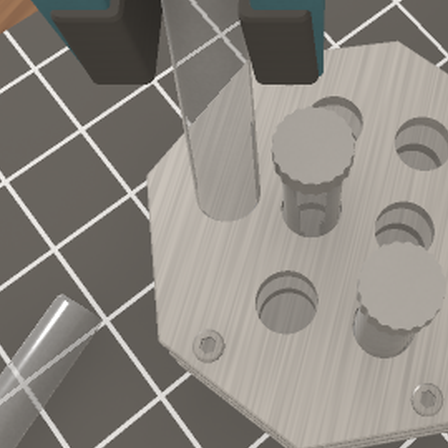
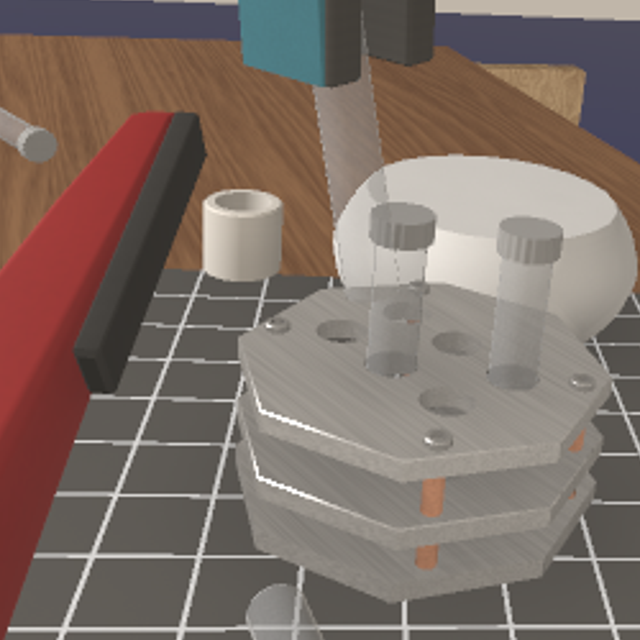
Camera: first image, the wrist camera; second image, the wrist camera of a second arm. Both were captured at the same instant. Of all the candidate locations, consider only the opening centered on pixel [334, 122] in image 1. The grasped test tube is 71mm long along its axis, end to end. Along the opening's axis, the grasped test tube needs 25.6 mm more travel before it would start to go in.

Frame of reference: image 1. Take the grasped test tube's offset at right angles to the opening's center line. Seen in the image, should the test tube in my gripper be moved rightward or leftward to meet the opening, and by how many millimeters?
Rightward, 22.7 mm
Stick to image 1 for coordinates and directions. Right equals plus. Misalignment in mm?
-22.7 mm
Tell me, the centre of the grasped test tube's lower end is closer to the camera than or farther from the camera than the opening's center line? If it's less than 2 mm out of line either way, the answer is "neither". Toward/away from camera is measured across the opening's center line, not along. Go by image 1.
Closer
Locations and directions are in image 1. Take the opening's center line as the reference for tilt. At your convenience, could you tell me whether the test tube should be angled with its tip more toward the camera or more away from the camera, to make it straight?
Away
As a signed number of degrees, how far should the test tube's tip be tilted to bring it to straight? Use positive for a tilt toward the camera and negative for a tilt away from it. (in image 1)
-14.6°
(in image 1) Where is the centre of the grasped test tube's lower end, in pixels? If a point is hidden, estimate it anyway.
x=228, y=196
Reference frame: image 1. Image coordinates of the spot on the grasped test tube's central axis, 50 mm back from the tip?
x=206, y=17
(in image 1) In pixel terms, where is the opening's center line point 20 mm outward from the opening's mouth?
x=337, y=86
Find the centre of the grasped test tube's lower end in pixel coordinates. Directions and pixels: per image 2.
x=373, y=295
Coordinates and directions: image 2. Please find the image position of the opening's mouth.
x=342, y=330
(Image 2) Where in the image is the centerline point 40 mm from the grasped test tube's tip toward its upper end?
x=347, y=116
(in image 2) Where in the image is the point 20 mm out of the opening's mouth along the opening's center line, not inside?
x=346, y=259
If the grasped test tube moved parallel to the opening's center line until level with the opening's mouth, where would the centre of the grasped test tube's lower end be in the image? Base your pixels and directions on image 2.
x=366, y=396
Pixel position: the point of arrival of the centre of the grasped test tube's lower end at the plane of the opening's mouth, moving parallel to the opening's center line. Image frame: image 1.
x=237, y=232
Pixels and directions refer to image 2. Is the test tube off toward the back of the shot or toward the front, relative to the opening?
Toward the front
